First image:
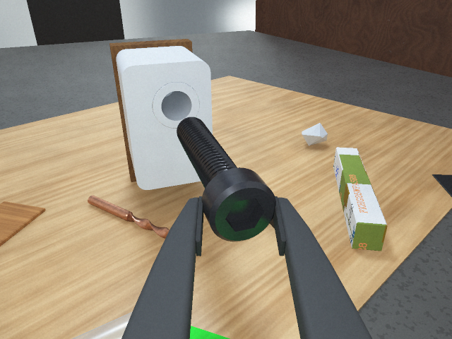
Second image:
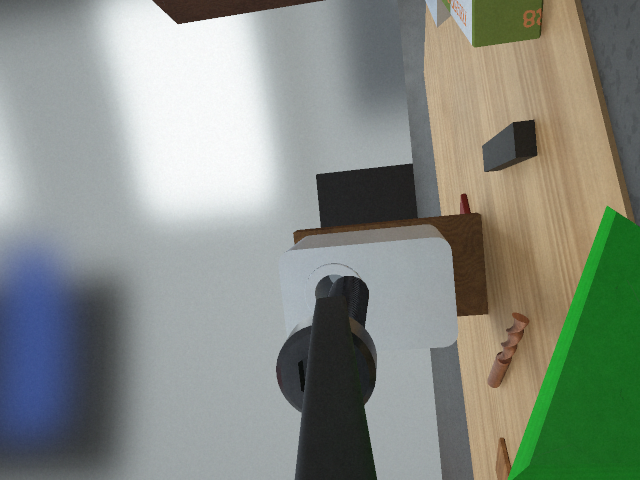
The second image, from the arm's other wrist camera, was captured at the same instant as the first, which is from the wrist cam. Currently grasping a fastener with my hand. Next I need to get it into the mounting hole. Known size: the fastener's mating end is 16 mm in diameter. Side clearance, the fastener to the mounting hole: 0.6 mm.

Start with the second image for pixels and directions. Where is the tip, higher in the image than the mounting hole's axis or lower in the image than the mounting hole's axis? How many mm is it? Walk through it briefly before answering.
Tip at (349, 294), mounting hole at (334, 293)
Gap along the axis ≈ 17.7 mm
Pushed straight in, it lands at (352, 284)
Its miss has a component of 9.7 px up in the image
Scale that way ≈ 2.25 px/mm
Offset = 9.7 / 2.25 = 4.3 mm
=> higher, 4.3 mm

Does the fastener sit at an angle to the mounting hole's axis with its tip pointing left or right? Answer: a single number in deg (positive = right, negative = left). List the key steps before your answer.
Tip at (349, 294)
10 mm back along its center line: (347, 300)
If it were straight, that would be at (347, 300)
The difference has a component of 0.1 px right
At about 2.62 px/mm, that's 0.1 / 2.62 = 0.0 mm
Its back end leans asin(0.0 / 10) = 0° that way
=> 0

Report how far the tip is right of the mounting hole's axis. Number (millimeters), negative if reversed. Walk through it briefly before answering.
Tip at (349, 294), mounting hole at (334, 293)
Gap along the axis ≈ 17.7 mm
Pushed straight in, it lands at (352, 284)
Its miss has a component of 18.2 px right
Scale that way ≈ 2.29 px/mm
Offset = 18.2 / 2.29 = 7.9 mm
=> 7.9

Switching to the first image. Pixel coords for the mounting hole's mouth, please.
(176, 106)

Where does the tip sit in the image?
(190, 130)

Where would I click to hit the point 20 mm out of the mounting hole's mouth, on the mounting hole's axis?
(184, 117)

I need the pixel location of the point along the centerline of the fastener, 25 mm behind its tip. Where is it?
(202, 148)

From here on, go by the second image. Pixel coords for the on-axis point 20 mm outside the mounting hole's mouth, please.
(329, 305)

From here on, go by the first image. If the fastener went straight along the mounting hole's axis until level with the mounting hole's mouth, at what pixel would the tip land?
(183, 119)
